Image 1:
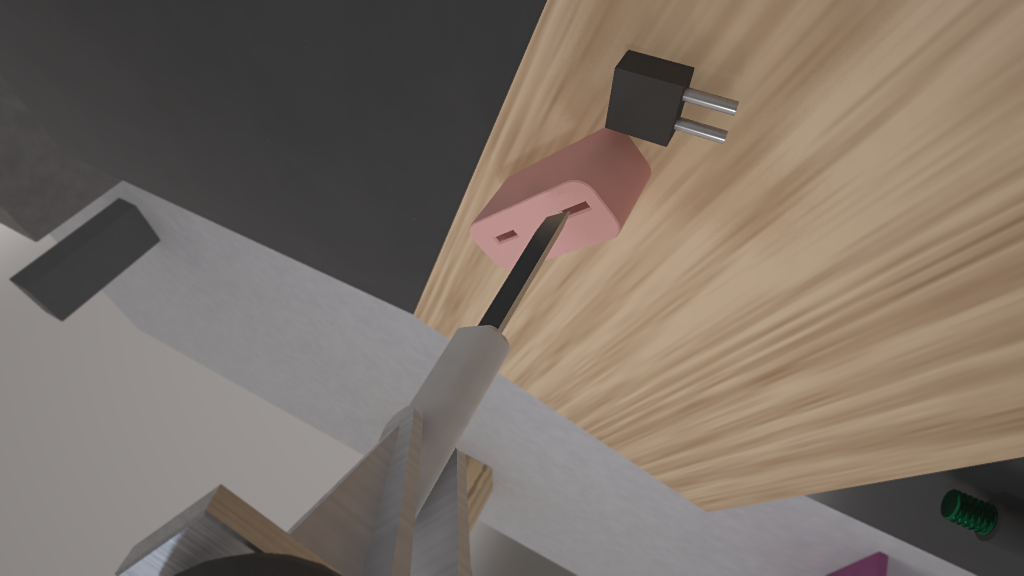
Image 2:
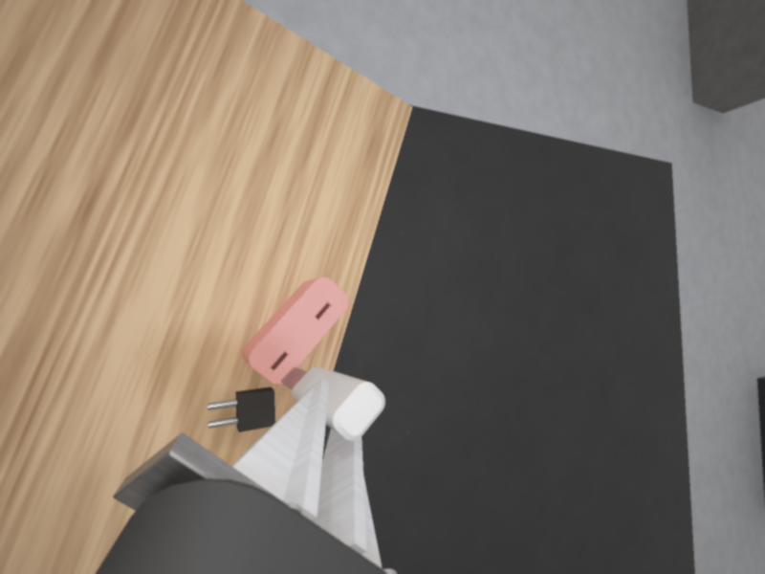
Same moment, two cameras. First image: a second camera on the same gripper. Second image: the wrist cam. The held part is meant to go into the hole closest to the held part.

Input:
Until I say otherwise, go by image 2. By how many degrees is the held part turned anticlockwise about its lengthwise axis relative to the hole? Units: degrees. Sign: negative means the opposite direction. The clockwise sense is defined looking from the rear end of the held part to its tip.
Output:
-4

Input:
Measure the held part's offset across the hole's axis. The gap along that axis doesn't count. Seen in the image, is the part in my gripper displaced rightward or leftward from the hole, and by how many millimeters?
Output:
Rightward, 2.5 mm

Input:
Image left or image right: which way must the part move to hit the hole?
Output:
Image left

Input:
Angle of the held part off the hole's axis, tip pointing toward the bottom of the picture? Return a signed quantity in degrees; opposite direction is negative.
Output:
3

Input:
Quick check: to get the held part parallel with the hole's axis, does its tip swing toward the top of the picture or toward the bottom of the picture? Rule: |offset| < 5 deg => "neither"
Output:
neither

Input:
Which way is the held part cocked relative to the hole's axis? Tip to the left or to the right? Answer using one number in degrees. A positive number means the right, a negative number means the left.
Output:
1

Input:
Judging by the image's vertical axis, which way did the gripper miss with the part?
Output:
Down

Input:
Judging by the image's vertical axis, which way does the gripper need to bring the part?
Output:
Up
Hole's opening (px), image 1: x=574, y=210
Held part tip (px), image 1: x=558, y=214
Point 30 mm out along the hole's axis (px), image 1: x=541, y=262
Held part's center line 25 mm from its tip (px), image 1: x=528, y=263
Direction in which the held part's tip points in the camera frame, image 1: [0.45, -0.74, 0.51]
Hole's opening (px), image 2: x=279, y=361
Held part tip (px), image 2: x=287, y=374
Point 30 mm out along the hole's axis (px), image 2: x=290, y=367
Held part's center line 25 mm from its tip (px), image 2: x=296, y=379
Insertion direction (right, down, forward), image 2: [-0.45, 0.04, 0.89]
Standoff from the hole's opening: 1.19 cm
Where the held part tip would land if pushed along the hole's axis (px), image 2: x=283, y=371
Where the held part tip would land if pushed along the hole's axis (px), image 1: x=571, y=195
